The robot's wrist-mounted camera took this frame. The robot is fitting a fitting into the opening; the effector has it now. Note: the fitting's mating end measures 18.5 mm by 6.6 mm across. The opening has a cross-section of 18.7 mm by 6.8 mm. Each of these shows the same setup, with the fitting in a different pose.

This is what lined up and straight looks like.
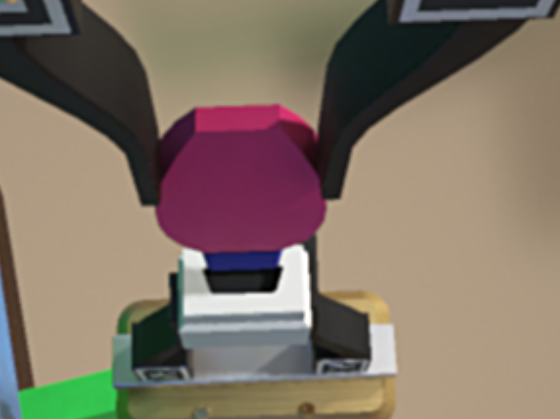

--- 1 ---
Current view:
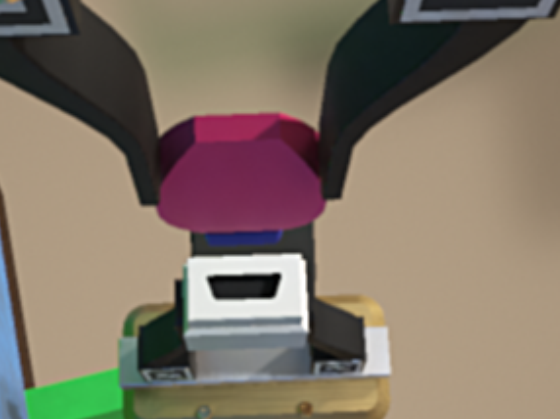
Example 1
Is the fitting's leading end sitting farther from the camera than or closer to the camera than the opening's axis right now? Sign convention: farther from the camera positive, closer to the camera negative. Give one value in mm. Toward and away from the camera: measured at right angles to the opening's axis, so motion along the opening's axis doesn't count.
2.9
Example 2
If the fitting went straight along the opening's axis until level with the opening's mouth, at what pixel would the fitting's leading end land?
(244, 275)
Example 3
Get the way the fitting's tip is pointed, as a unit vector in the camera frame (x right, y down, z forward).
[0.01, 0.12, 0.99]
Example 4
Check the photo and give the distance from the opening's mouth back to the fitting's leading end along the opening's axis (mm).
27.4

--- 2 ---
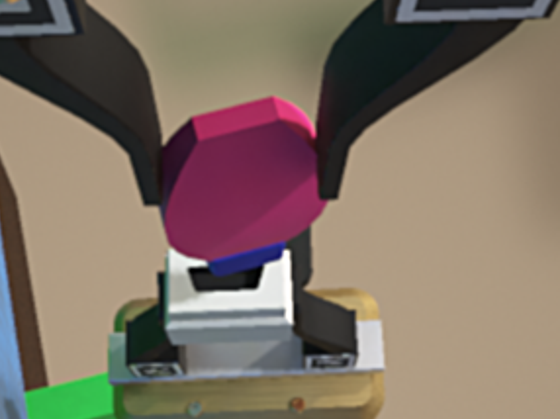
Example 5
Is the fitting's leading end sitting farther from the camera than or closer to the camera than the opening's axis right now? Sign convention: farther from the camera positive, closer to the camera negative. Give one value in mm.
-3.4
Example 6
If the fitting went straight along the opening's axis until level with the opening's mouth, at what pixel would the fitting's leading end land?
(248, 289)
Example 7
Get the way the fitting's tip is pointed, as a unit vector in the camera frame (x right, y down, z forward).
[0.03, 0.24, 0.97]
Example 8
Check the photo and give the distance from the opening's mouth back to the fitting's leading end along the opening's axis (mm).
21.9

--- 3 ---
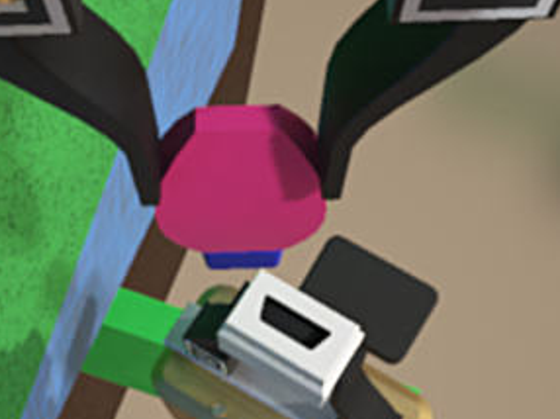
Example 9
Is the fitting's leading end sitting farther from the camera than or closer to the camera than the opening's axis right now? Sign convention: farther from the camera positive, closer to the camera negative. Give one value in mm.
6.5
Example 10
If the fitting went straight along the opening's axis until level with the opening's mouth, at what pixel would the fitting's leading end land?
(243, 295)
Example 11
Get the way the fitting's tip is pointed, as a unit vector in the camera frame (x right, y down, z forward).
[0.01, 0.24, 0.97]
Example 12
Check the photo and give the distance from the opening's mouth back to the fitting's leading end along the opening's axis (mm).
26.2

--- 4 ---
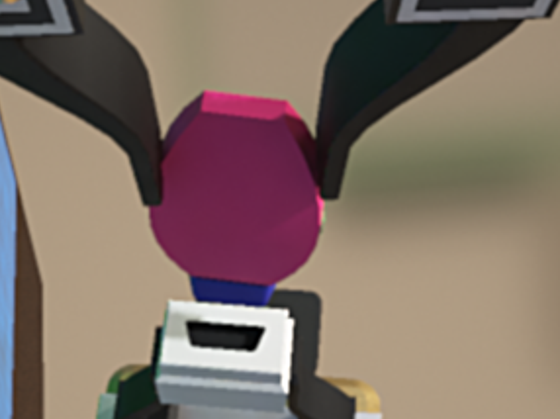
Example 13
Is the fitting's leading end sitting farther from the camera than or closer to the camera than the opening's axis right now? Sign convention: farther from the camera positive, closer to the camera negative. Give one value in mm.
1.4
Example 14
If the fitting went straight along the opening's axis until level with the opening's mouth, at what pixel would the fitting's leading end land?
(231, 330)
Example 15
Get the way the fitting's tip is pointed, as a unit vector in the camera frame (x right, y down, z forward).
[-0.05, 0.43, 0.90]
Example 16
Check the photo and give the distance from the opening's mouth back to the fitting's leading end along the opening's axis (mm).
19.5

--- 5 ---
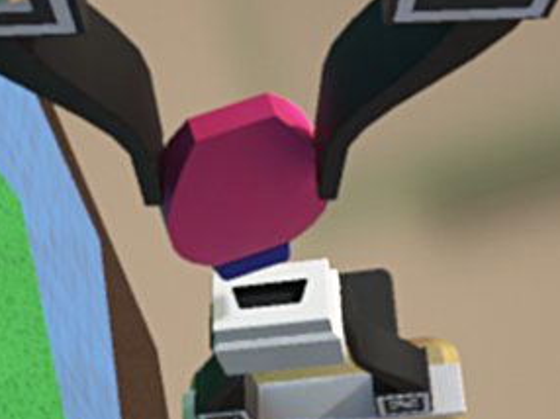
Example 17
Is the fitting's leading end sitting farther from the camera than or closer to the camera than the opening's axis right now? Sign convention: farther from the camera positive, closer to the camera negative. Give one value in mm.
-3.8
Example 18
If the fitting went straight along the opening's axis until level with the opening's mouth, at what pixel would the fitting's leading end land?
(270, 308)
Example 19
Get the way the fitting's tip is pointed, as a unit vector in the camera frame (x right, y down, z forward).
[0.07, 0.26, 0.96]
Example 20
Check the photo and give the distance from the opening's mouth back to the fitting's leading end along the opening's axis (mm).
22.5

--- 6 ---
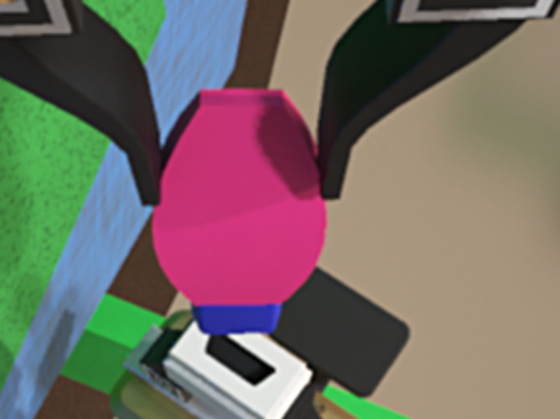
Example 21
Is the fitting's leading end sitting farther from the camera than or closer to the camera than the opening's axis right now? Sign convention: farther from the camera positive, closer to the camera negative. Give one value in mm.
0.1
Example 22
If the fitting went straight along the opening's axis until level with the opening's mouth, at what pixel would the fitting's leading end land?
(236, 358)
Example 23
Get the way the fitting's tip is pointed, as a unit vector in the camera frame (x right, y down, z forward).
[-0.02, 0.58, 0.81]
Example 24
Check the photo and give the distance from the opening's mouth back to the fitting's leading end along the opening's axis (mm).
27.3
